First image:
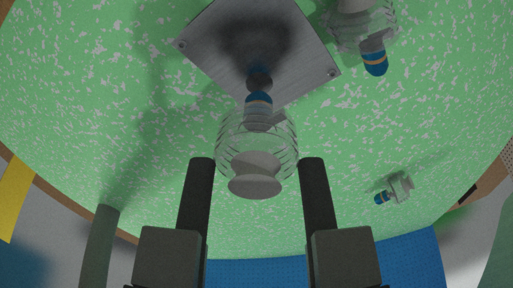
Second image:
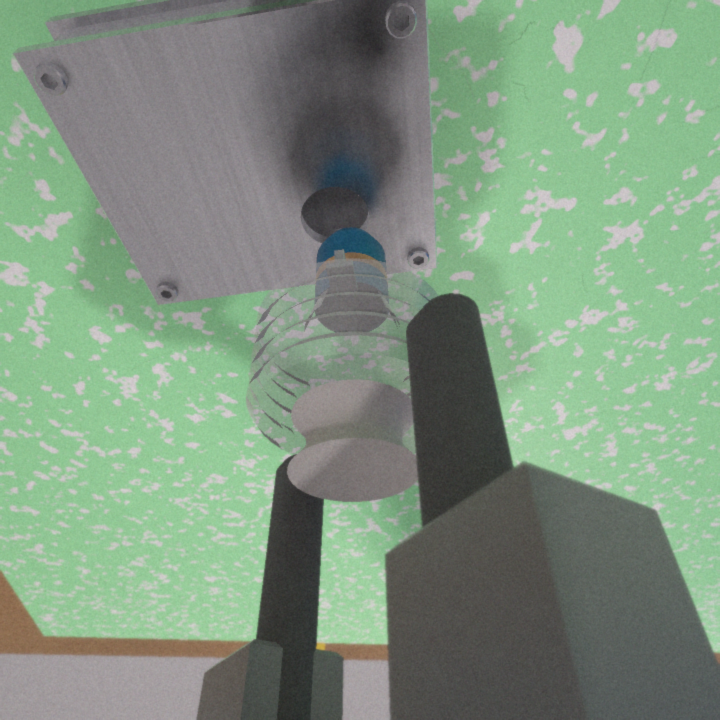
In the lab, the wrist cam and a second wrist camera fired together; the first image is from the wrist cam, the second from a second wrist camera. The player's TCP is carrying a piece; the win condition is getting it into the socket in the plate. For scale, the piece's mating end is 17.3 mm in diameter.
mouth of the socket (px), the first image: [259, 83]
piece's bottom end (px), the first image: [258, 98]
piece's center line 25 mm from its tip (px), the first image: [257, 126]
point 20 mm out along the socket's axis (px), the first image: [259, 102]
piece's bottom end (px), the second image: [350, 247]
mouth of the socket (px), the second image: [335, 217]
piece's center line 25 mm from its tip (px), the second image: [352, 317]
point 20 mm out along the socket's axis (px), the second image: [335, 265]
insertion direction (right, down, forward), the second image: [-0.04, -0.75, 0.66]
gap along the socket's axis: 9.6 mm
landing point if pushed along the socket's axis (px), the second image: [349, 225]
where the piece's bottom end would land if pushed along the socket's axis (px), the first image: [258, 89]

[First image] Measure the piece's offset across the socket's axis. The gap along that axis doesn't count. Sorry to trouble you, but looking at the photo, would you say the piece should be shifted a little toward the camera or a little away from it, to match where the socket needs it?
toward

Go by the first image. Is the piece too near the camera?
No

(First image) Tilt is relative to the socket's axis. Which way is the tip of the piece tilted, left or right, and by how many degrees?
Right, 2 degrees

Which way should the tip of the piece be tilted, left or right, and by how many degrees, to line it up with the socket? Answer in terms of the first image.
Left, 2 degrees

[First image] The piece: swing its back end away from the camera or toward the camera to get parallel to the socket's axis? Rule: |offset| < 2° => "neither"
neither
